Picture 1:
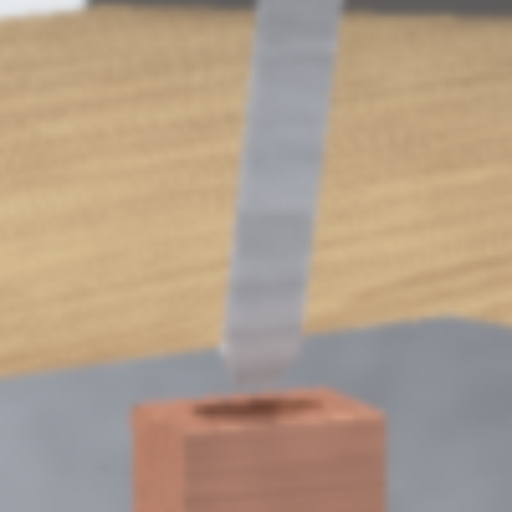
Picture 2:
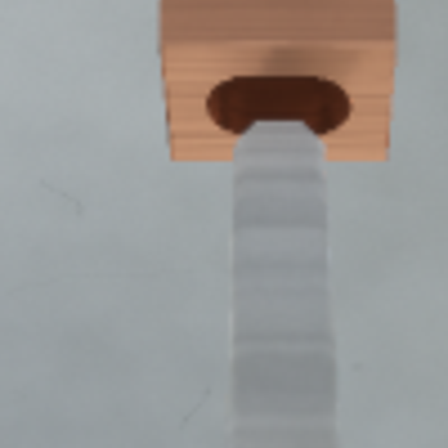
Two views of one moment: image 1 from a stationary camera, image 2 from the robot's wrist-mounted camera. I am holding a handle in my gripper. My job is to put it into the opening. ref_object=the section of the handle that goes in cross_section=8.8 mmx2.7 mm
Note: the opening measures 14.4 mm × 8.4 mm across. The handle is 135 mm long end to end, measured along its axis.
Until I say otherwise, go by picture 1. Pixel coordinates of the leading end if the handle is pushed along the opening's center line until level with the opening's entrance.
(257, 407)

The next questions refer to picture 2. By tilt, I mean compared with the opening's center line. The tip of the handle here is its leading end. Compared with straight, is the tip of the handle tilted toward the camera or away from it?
The tip is tilted 20° away from the camera.

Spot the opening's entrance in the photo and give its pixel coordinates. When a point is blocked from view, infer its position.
(278, 106)

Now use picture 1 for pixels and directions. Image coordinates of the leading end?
(256, 382)

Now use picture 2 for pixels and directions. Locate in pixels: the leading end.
(279, 128)

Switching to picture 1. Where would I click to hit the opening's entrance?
(257, 407)

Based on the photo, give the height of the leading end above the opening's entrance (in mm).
2.8 mm

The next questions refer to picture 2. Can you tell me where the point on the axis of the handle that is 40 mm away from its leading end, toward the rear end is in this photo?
(282, 369)

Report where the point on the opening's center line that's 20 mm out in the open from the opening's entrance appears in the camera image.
(279, 269)

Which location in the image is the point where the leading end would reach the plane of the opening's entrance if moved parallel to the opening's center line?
(278, 107)
